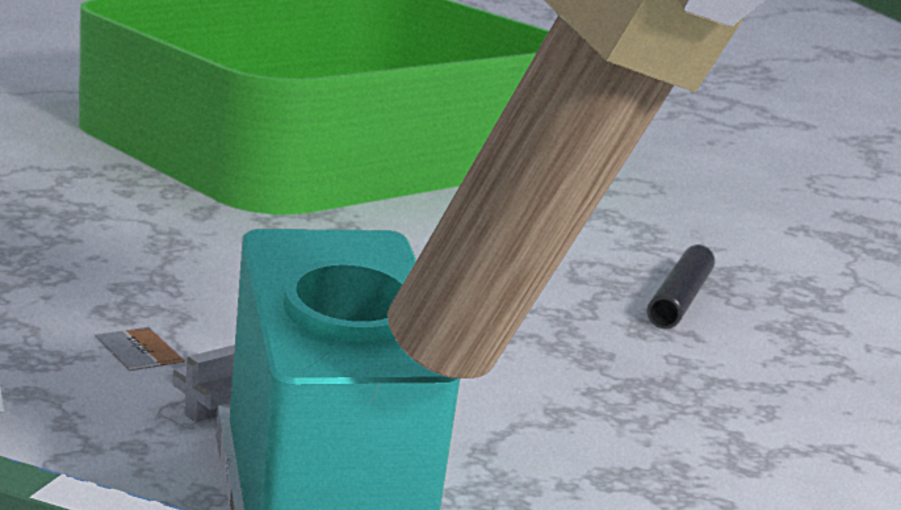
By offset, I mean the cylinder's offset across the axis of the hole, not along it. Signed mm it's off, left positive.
-22.4 mm

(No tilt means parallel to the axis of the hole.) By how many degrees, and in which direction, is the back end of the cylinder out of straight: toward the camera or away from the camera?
6°, toward the camera

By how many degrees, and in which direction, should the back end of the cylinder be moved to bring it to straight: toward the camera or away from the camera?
6°, away from the camera

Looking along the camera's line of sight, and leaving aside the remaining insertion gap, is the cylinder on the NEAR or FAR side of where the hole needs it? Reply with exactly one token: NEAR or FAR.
NEAR

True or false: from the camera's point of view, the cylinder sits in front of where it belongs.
True

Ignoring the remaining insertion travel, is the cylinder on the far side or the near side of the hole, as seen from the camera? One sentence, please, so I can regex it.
It is on the near side.

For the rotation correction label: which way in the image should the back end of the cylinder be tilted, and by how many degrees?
Left, 19°

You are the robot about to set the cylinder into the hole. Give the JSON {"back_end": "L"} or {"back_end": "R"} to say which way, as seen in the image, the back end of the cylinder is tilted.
{"back_end": "R"}
